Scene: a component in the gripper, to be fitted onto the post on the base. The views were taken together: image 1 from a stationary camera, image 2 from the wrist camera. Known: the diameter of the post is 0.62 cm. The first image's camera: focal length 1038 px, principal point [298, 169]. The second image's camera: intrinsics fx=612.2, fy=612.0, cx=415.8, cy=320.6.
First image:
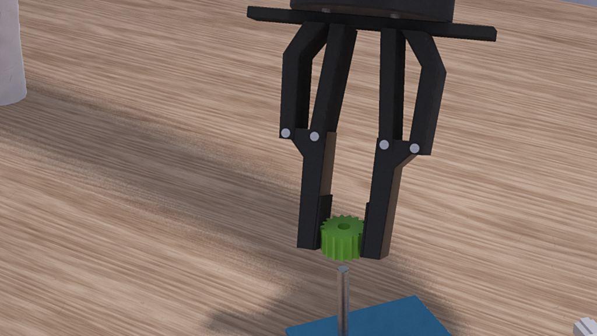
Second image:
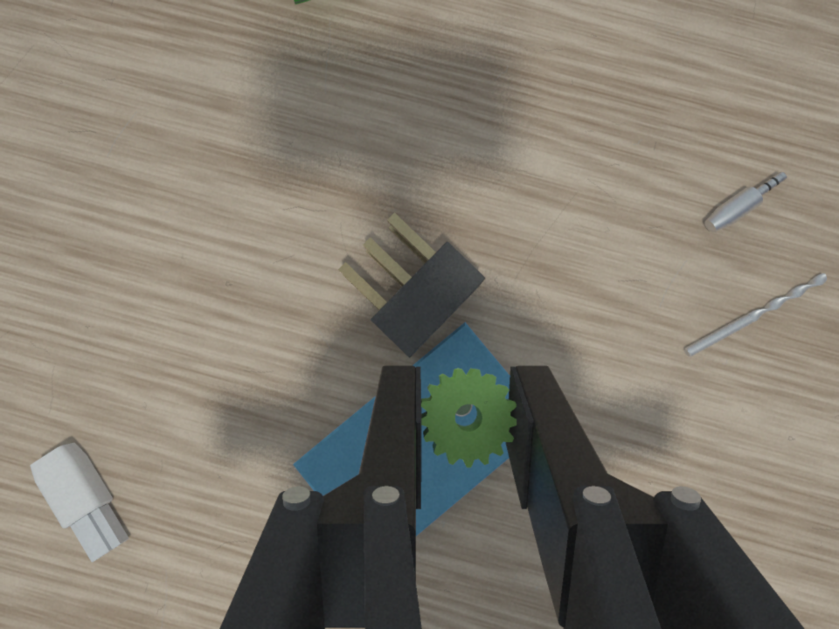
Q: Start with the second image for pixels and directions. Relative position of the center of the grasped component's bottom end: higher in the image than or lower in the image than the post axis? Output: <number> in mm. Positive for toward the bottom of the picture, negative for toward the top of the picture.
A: 1.3

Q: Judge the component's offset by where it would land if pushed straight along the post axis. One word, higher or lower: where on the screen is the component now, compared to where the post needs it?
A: lower
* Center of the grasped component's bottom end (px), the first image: [343, 249]
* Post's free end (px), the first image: [343, 268]
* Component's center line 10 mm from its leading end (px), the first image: [344, 232]
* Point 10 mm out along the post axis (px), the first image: [343, 251]
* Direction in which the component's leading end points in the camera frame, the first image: [0.02, 0.89, 0.46]
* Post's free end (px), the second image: [461, 405]
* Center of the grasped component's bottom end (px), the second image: [464, 413]
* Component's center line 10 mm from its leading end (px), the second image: [467, 416]
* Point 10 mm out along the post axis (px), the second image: [464, 407]
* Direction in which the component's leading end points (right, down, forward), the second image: [0.00, 0.07, 1.00]
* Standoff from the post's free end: 10.8 mm
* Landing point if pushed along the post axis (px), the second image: [461, 410]
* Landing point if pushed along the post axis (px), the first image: [343, 267]

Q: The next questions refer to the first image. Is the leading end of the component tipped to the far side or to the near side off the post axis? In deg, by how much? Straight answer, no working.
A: 0°
